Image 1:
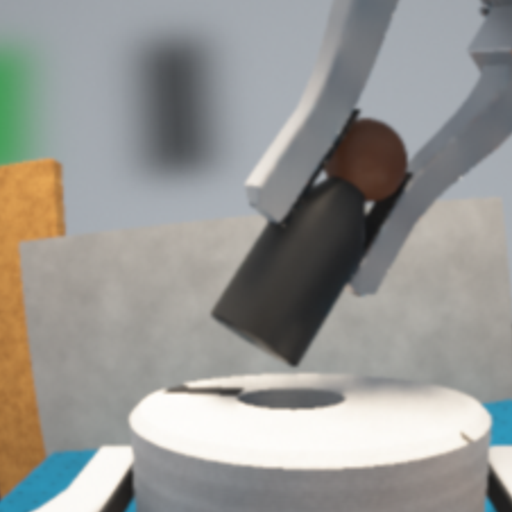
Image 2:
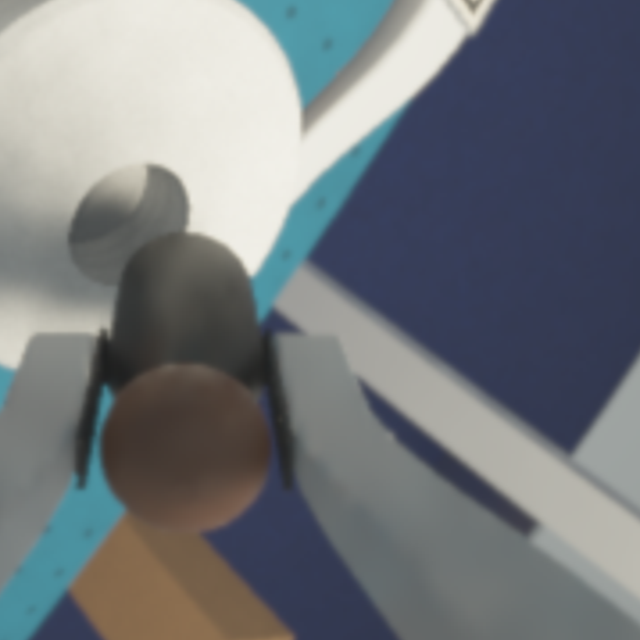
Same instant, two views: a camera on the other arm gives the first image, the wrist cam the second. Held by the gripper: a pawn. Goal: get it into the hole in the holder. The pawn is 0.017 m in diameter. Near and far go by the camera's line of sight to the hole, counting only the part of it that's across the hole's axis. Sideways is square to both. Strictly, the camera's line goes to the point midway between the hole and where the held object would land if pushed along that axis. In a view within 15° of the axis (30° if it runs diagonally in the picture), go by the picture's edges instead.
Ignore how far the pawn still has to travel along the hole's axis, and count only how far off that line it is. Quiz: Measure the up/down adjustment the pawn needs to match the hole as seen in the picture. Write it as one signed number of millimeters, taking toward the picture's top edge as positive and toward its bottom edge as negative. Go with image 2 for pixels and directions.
+2 mm
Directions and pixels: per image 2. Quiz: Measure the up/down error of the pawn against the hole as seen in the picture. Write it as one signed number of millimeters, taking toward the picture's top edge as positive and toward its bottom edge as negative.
-2 mm
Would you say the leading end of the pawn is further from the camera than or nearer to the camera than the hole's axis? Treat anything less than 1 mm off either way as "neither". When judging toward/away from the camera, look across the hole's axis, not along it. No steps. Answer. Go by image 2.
further
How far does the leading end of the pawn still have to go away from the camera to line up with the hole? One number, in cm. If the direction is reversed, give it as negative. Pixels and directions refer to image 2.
-0.7
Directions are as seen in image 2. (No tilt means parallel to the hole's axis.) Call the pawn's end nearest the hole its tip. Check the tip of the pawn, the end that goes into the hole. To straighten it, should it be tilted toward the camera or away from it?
Toward the camera
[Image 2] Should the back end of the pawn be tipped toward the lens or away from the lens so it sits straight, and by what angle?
Away from the lens, 30°
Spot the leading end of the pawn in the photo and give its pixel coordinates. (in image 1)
(252, 342)
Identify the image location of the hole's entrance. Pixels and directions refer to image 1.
(291, 398)
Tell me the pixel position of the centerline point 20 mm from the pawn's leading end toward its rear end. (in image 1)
(314, 241)
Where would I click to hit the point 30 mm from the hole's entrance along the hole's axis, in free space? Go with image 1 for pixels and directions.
(291, 212)
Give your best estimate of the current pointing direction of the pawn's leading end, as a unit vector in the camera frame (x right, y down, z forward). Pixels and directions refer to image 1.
[-0.51, 0.84, -0.17]
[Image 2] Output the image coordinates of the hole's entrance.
(131, 225)
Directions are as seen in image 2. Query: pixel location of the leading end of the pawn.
(185, 294)
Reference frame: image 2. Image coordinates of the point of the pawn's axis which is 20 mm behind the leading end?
(185, 362)
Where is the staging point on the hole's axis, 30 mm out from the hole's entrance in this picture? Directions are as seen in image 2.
(264, 349)
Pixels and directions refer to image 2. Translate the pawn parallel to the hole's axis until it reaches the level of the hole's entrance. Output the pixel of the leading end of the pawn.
(151, 261)
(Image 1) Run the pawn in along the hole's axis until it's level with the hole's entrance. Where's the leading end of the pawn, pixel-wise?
(252, 394)
